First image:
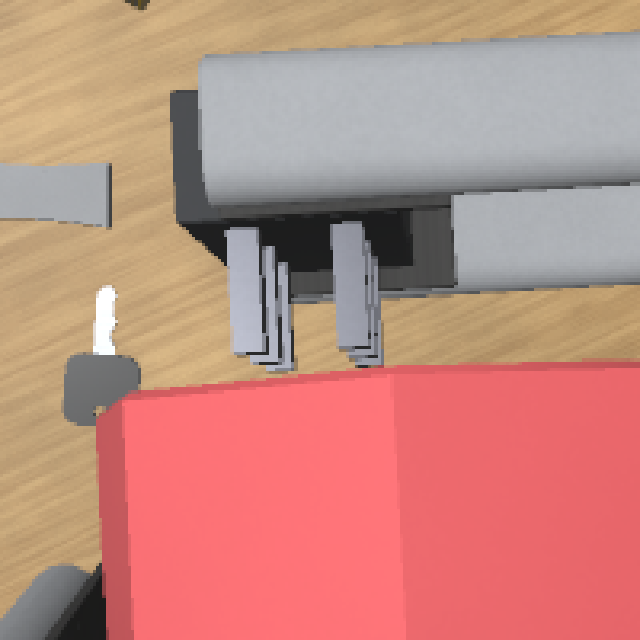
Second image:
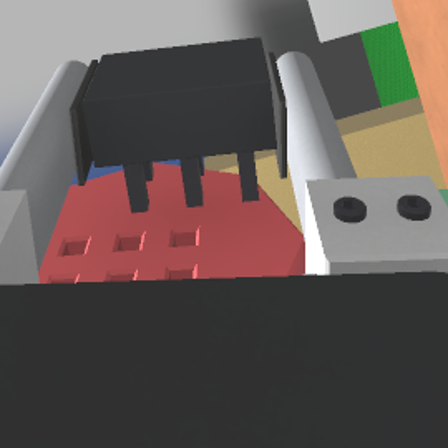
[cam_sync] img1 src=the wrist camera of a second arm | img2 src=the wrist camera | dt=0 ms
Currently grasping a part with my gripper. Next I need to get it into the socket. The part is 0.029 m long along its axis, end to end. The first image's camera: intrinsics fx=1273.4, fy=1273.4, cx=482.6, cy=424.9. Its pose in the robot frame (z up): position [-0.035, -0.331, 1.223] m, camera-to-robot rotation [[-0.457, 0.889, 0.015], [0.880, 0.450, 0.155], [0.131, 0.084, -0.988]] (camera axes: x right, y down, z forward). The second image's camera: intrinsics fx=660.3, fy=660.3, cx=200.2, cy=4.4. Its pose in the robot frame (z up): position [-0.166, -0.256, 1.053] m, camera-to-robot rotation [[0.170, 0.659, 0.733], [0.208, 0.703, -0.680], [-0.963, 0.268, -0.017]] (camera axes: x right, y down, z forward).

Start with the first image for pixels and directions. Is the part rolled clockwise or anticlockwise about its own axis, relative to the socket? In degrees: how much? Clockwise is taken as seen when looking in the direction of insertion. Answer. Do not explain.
2° anticlockwise
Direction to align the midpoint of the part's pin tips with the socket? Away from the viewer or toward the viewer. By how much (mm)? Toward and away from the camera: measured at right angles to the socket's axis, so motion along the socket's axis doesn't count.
16 mm toward
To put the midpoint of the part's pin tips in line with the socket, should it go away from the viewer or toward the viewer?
toward
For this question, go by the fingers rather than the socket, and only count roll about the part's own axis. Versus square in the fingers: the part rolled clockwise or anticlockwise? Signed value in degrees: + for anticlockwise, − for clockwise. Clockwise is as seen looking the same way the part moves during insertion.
0
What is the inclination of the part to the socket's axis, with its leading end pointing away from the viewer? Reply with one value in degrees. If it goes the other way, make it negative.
0
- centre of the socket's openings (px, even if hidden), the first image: x=438, y=390
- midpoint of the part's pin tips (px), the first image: x=315, y=360
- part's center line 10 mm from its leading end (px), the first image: x=310, y=281
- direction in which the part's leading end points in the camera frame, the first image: [0.06, 1.00, -0.04]
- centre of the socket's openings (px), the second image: x=124, y=259
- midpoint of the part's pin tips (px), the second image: x=195, y=186
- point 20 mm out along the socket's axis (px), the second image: x=108, y=175
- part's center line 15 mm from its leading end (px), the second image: x=187, y=126
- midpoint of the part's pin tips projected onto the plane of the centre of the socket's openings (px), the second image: x=199, y=208
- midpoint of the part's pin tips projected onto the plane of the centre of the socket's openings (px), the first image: x=317, y=406
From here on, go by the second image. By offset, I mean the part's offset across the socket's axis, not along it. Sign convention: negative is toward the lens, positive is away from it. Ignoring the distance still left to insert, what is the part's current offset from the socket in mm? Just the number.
13
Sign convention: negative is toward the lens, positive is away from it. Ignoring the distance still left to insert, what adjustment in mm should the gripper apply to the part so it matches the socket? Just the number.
-13
